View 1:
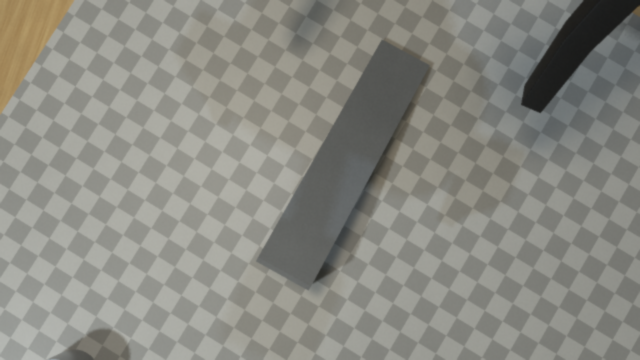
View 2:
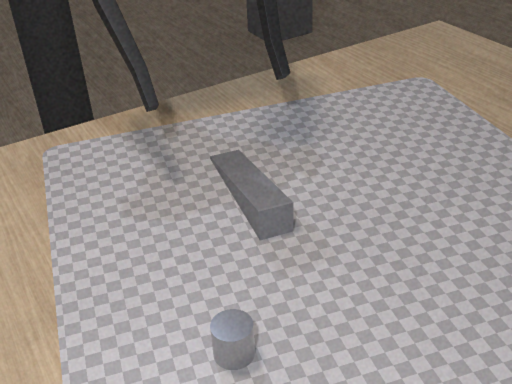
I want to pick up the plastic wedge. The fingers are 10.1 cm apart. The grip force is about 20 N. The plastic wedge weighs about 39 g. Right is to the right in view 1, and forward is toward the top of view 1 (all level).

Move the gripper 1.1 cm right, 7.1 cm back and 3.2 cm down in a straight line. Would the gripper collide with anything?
No.
